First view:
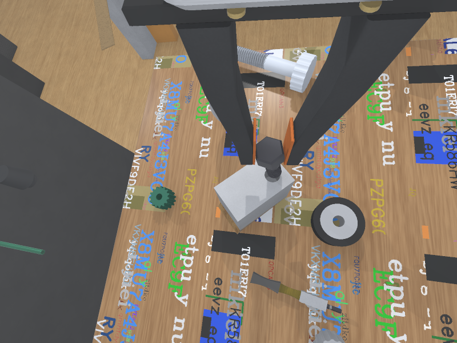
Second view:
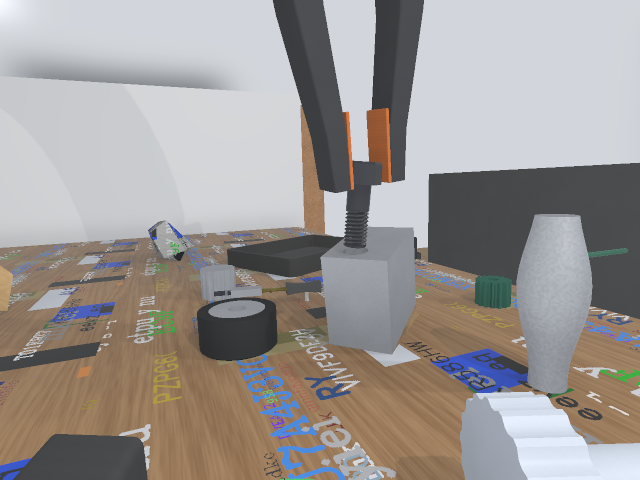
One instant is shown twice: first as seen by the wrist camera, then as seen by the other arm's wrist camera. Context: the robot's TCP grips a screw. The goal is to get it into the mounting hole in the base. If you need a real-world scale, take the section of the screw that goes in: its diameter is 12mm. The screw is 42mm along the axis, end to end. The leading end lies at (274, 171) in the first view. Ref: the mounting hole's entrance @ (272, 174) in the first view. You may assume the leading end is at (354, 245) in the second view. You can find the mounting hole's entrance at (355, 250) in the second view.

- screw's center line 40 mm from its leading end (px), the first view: (268, 150)
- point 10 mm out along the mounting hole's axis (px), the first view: (273, 170)
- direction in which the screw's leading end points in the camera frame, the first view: [0.26, 0.36, 0.90]
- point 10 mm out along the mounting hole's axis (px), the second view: (354, 232)
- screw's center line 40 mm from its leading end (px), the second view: (361, 165)
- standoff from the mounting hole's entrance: 3 mm
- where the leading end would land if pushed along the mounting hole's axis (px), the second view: (355, 252)
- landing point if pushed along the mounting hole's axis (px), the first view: (273, 173)
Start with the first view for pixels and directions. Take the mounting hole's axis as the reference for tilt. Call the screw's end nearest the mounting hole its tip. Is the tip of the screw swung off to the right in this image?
Yes.
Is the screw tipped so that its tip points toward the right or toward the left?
Its tip points toward the right.
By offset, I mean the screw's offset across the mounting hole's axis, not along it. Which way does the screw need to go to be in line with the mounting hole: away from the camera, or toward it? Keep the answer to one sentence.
It needs to go toward the camera.
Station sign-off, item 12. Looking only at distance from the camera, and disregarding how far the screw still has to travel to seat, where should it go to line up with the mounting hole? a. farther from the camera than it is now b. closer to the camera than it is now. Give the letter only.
b
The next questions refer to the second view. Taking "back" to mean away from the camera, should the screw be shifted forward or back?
back
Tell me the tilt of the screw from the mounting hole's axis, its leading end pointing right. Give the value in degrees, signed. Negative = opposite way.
-9
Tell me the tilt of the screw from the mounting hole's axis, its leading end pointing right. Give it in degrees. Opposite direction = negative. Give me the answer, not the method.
-9
